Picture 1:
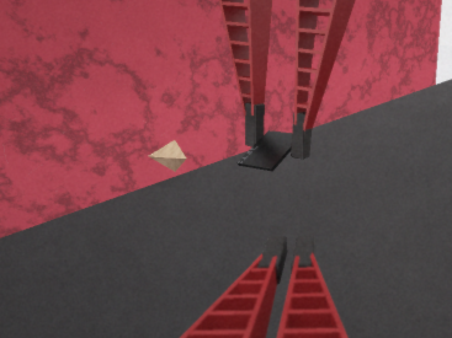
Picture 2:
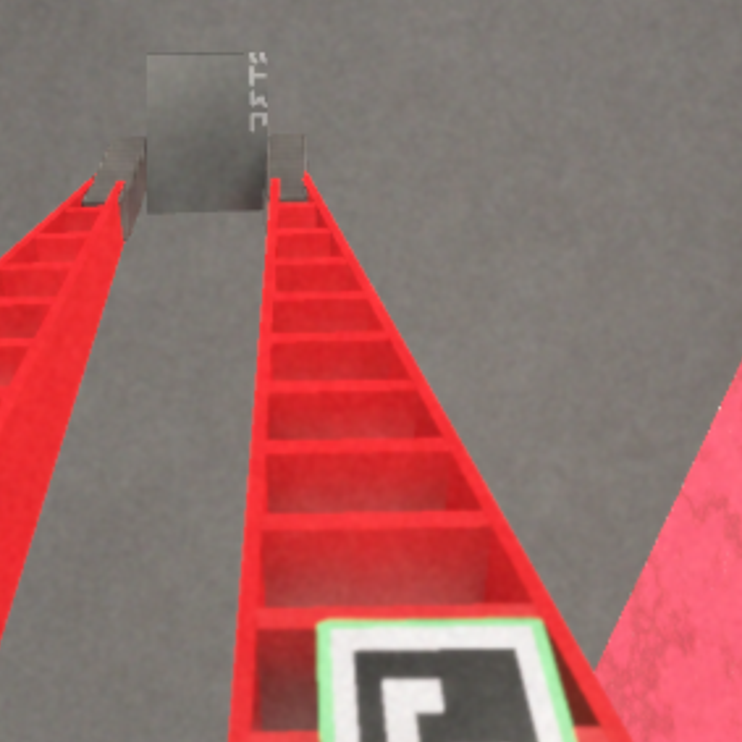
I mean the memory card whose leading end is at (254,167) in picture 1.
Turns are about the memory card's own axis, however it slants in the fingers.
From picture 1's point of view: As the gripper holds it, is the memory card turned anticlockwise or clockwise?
anticlockwise
